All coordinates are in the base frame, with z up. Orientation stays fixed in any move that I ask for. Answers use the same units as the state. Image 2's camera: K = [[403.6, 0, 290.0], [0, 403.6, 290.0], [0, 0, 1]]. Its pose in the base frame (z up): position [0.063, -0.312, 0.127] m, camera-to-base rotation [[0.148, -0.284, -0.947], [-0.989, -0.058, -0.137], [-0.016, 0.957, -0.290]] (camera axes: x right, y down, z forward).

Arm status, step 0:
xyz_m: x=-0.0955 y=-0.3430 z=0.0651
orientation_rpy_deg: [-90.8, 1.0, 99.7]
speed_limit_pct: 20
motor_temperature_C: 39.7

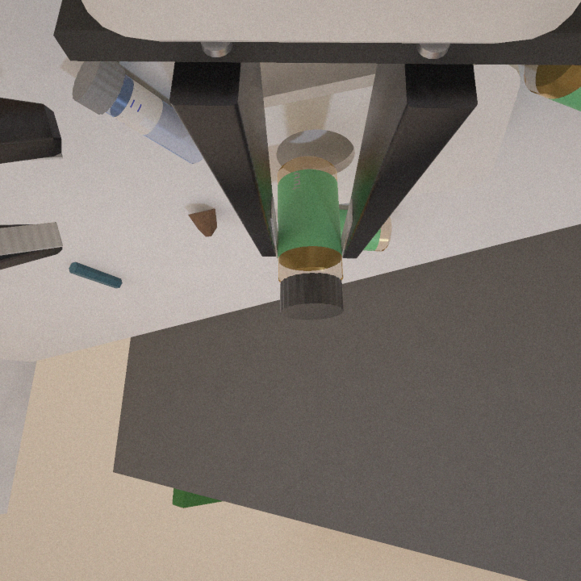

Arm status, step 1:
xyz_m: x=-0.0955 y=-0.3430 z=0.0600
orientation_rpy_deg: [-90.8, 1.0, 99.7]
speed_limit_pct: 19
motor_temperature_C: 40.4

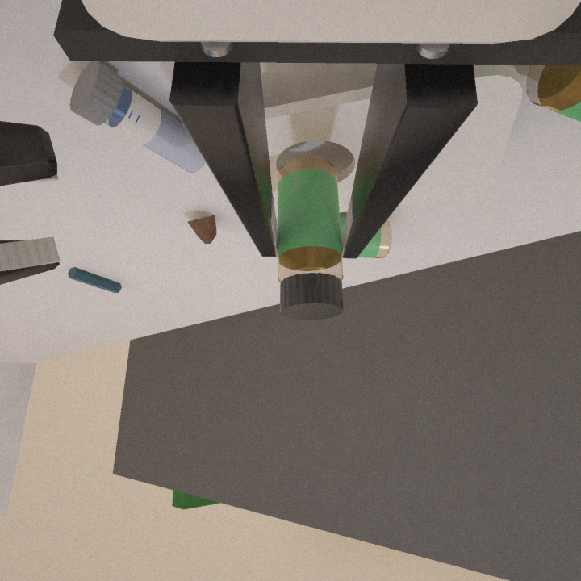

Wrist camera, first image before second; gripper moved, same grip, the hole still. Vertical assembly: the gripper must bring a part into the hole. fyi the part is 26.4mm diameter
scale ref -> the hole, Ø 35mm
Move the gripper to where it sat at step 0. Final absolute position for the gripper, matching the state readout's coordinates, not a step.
x=-0.0955 y=-0.3430 z=0.0651
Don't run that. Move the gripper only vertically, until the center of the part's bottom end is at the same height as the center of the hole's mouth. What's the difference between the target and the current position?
x=0.0000 y=0.0000 z=-0.0019
